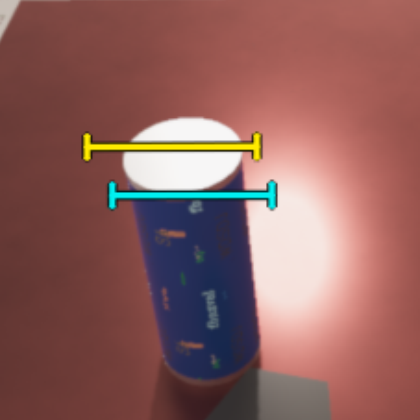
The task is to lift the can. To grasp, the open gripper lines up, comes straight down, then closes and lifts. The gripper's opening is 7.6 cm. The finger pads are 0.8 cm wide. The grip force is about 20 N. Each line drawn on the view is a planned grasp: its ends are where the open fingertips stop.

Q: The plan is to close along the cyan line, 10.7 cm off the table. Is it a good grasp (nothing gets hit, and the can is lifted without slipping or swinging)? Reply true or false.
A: true
